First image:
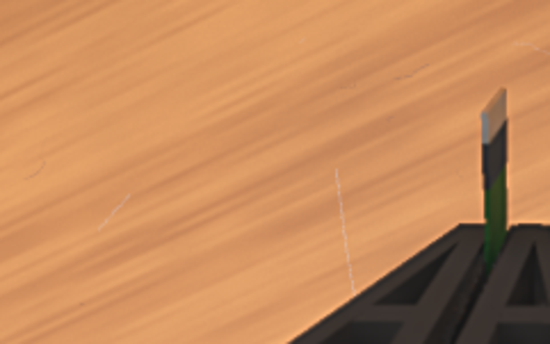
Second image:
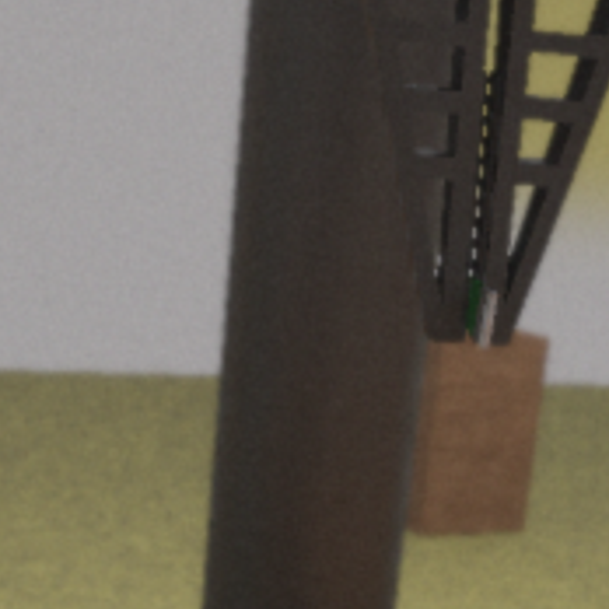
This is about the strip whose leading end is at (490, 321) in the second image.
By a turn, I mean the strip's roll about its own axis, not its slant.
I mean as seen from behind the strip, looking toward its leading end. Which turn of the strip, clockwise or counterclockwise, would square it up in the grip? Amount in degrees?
Clockwise, 6 degrees
